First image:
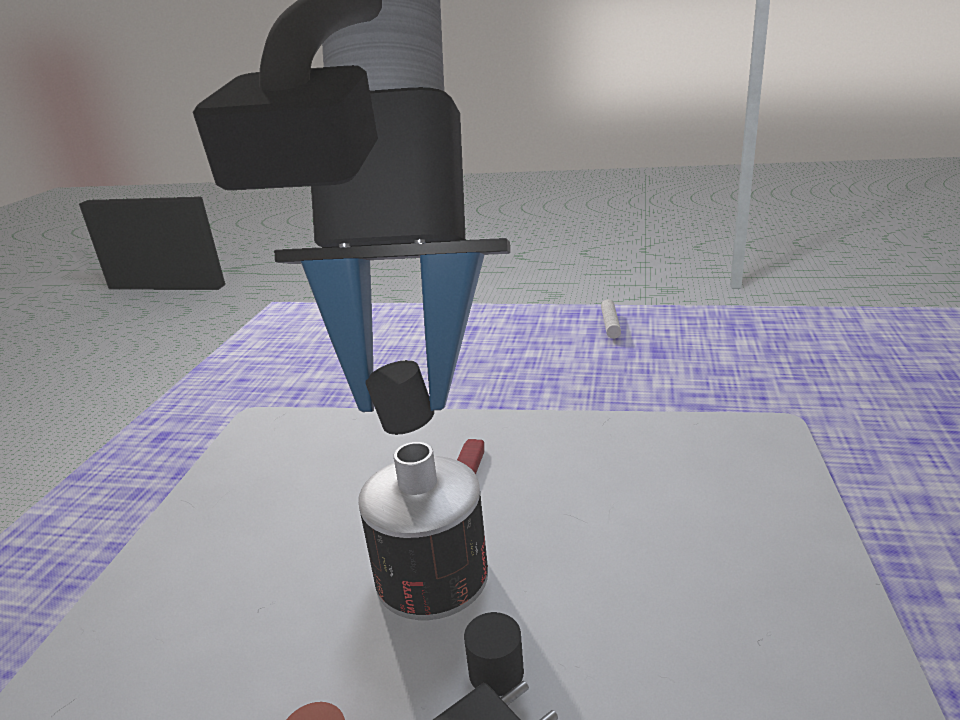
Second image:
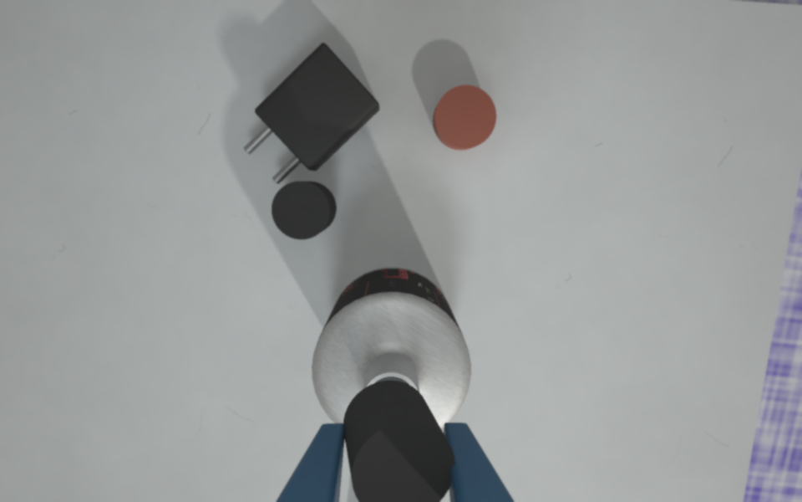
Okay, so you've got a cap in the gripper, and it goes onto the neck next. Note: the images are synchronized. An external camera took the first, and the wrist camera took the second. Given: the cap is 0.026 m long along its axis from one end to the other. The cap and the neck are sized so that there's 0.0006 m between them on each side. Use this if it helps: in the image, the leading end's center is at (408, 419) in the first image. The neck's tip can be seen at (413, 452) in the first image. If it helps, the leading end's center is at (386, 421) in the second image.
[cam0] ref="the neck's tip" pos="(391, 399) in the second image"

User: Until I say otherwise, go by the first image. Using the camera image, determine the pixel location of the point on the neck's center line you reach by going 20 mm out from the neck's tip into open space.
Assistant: (408, 419)
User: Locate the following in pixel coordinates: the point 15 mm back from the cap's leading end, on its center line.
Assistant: (399, 393)
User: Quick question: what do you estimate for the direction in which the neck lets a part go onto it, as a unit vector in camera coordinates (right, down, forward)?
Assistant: [0.08, 0.88, 0.46]
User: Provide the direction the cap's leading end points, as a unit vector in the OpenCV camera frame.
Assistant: [0.26, 0.86, 0.43]
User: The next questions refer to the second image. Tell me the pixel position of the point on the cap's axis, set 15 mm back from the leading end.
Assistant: (396, 448)
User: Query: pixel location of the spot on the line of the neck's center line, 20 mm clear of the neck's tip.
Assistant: (390, 428)
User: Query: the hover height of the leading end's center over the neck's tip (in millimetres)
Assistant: 22
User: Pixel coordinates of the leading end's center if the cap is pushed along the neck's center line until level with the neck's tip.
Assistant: (387, 390)
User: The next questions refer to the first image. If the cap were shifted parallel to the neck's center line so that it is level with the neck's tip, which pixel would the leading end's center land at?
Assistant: (414, 456)
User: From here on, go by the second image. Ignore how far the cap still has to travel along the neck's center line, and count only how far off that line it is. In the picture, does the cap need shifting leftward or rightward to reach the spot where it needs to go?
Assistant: It needs shifting rightward.
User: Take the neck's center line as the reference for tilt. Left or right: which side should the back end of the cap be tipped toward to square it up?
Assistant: Left
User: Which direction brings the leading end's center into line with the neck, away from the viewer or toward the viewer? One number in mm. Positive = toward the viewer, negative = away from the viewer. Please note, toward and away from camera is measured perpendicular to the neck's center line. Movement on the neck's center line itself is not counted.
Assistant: -3
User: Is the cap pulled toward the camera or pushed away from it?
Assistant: pulled
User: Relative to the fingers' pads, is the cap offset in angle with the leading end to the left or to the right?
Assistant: Left
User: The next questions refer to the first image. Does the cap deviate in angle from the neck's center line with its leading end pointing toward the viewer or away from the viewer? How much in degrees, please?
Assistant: 3 degrees toward
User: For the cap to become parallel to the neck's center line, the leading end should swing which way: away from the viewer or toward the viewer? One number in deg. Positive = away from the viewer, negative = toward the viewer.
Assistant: 3
